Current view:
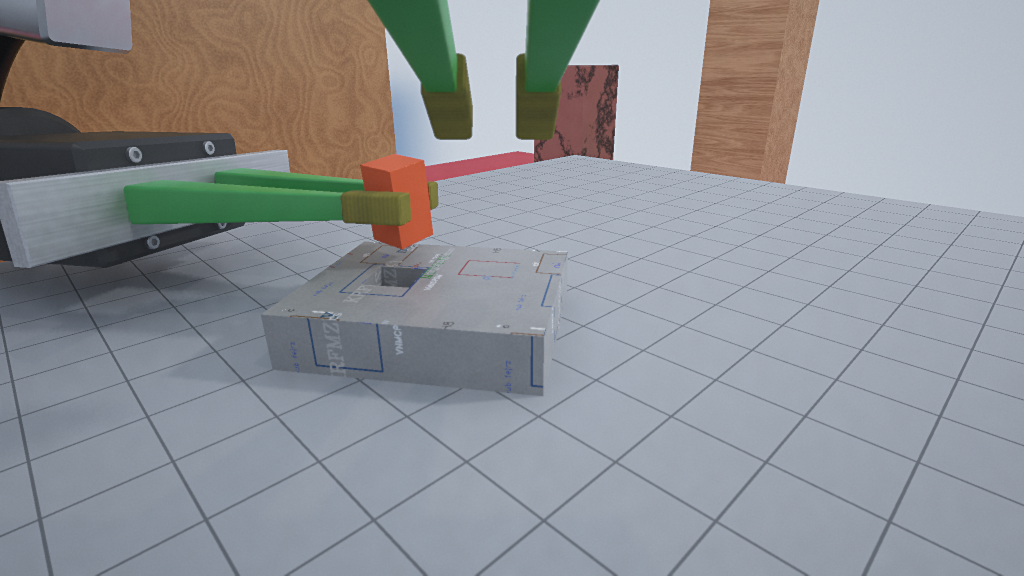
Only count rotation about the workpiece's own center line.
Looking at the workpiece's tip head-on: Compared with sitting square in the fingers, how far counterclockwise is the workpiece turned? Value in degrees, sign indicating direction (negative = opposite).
28

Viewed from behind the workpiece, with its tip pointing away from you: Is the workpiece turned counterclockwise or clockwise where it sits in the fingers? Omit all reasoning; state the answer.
clockwise

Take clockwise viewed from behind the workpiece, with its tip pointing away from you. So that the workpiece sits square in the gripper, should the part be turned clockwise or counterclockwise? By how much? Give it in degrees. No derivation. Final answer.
28 degrees counterclockwise
